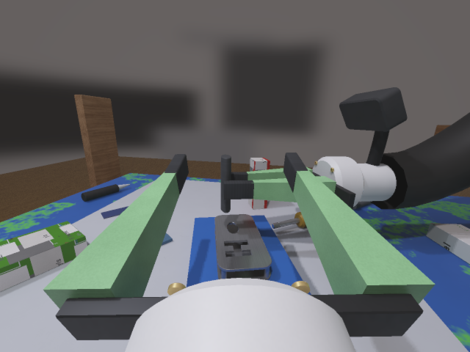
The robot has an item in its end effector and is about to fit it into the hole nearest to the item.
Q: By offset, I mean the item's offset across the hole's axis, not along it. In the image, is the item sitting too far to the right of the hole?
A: No
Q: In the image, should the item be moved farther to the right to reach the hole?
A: Yes
